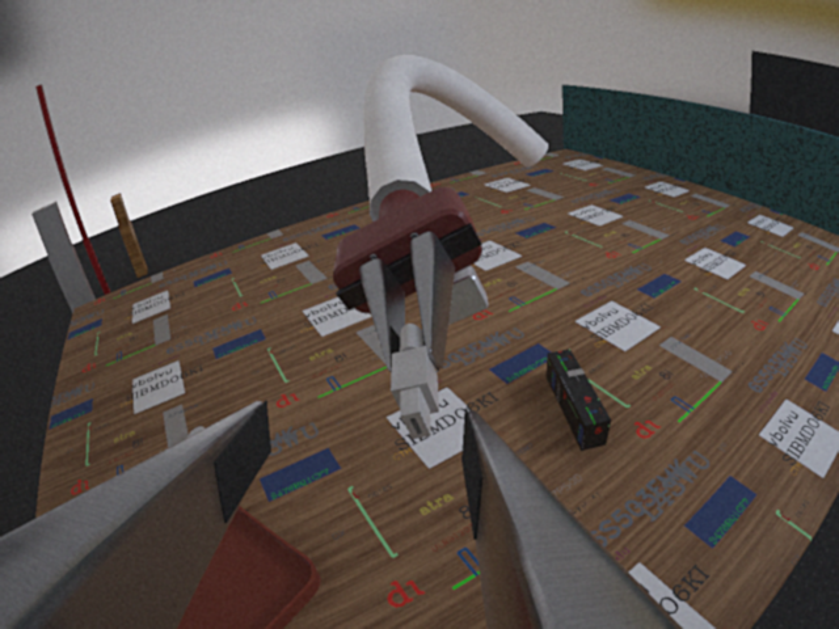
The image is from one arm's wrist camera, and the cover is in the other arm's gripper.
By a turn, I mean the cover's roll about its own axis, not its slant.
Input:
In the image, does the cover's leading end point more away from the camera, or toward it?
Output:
Toward

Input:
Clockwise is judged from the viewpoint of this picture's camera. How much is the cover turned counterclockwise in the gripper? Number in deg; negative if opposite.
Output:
-12
